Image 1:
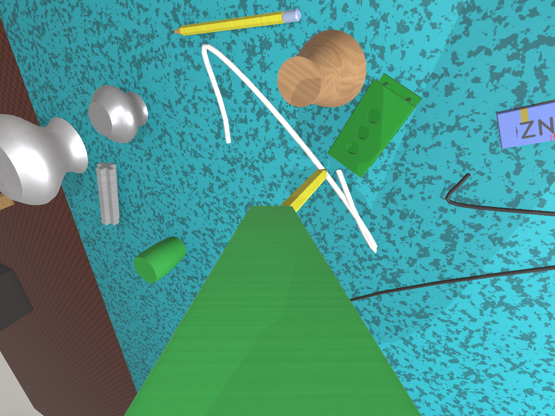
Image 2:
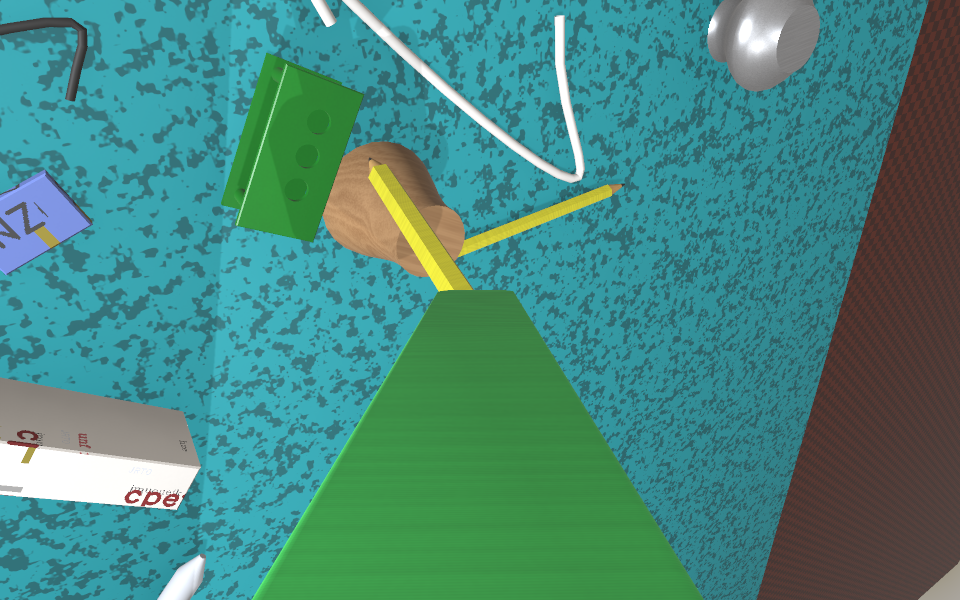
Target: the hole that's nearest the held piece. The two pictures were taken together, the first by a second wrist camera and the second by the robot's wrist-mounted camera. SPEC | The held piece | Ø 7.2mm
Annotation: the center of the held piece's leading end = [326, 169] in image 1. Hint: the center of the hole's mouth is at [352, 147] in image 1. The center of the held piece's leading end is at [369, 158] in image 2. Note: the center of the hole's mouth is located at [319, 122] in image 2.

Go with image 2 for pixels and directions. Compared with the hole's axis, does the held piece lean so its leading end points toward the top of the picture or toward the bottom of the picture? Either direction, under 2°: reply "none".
up
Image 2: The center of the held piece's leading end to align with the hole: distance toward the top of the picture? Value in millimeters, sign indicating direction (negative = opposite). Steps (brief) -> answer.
Leading end at [369, 158], hole at [319, 122]
Gap along the axis ≈ 42.4 mm
Pushed straight in, it lands at [321, 124]
Its miss has a component of 2.6 px toward the bottom of the picture
Scale that way ≈ 2.94 px/mm
Offset = 2.6 / 2.94 = 0.9 mm
So: 0.9
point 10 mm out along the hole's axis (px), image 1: [347, 152]
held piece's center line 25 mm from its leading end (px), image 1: [313, 182]
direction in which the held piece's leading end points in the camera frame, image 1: [0.37, -0.36, 0.86]
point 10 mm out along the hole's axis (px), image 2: [329, 129]
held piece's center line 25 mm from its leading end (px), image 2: [395, 197]
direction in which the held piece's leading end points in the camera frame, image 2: [-0.40, -0.56, 0.73]
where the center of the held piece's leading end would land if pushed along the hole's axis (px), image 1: [351, 146]
